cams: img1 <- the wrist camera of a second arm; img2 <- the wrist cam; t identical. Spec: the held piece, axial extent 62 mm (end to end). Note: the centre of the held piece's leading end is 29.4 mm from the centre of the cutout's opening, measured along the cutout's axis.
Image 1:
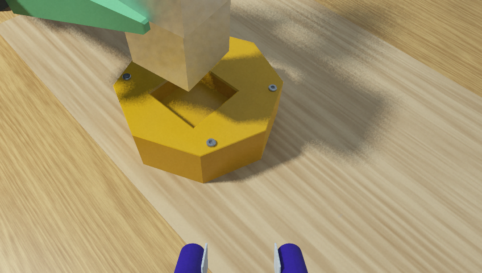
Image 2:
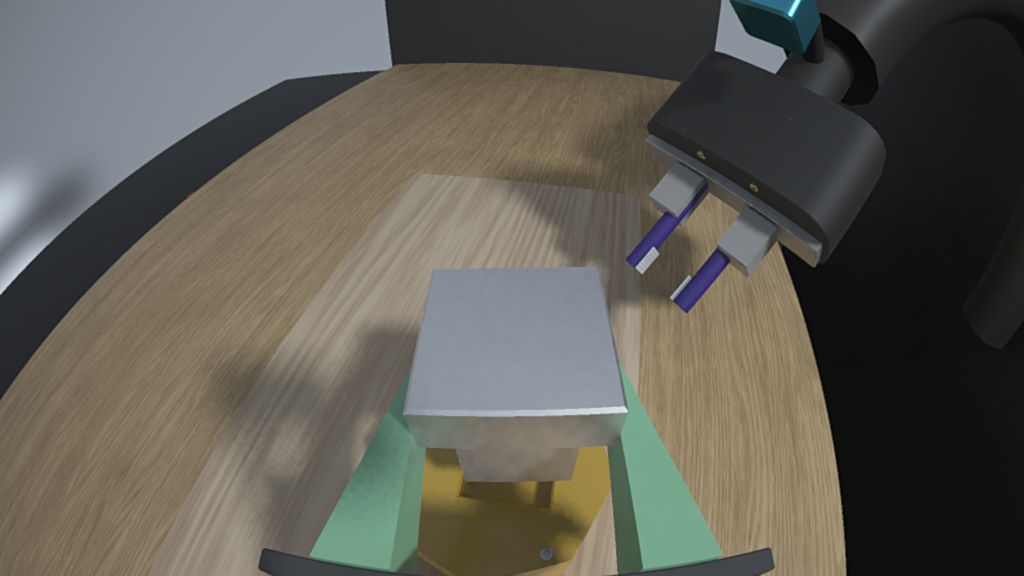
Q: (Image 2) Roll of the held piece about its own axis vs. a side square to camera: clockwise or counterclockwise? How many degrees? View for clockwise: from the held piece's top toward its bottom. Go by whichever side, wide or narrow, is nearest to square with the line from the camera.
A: Clockwise, 1 degree
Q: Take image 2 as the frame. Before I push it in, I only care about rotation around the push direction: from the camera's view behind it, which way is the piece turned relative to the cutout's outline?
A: Counterclockwise
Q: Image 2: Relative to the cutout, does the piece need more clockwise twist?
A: Yes.
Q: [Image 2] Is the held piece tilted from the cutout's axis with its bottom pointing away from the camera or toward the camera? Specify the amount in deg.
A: 0 degrees
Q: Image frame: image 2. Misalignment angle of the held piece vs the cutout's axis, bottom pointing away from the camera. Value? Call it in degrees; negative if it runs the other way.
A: 0
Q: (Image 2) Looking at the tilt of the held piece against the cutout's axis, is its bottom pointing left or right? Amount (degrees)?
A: Right, 1 degree
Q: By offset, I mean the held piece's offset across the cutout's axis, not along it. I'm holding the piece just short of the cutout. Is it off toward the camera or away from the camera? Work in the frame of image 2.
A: It's off toward the camera.
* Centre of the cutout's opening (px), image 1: [193, 91]
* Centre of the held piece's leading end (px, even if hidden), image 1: [182, 57]
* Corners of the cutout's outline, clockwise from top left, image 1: [149, 92], [194, 61], [237, 90], [193, 127]
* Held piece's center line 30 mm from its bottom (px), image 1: [176, 10]
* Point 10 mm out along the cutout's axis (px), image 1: [192, 80]
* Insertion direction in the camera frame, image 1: [-0.04, 0.56, 0.83]
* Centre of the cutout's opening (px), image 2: [510, 461]
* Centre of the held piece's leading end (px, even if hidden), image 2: [518, 437]
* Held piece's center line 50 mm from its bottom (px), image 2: [516, 356]
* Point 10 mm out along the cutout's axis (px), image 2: [510, 452]
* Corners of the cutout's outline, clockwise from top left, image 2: [476, 419], [558, 429], [549, 508], [458, 495]
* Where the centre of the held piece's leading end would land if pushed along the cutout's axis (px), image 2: [518, 467]
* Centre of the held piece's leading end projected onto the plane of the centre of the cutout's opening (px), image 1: [186, 93]
